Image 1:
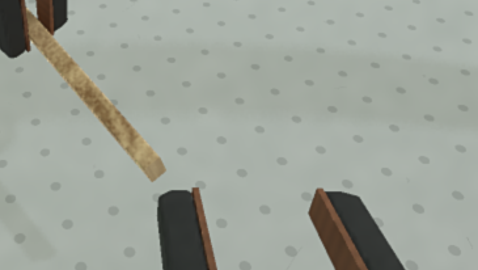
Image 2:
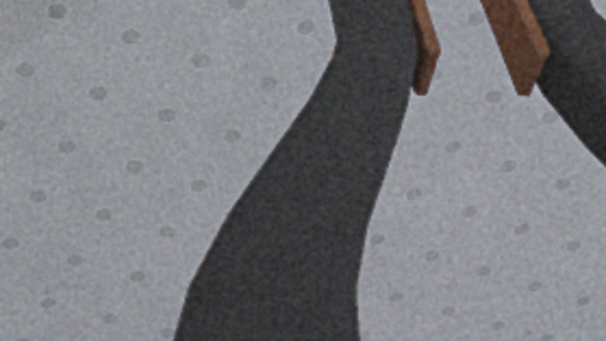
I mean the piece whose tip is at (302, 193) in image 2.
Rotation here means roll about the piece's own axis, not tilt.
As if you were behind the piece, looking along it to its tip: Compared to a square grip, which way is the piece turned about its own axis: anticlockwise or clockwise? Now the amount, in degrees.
19° clockwise
